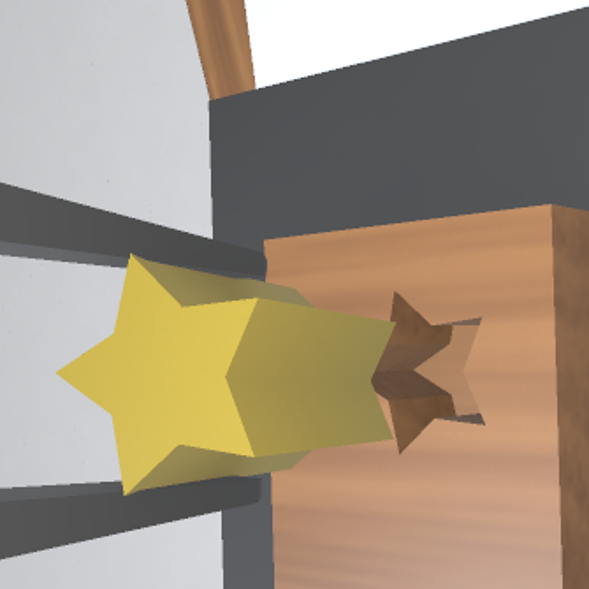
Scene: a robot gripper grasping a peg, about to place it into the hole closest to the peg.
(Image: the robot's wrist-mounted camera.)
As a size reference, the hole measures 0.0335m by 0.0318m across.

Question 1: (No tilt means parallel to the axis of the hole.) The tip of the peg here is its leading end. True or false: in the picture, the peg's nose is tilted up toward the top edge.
False

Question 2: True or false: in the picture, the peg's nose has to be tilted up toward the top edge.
True

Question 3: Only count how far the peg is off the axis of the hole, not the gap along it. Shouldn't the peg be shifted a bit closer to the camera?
No

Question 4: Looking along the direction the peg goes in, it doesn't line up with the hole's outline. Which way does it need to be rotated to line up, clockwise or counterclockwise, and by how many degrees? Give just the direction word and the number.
counterclockwise 2

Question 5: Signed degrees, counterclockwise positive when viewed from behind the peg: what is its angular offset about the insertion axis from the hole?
-2

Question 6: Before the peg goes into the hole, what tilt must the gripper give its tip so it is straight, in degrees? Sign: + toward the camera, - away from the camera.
+16°
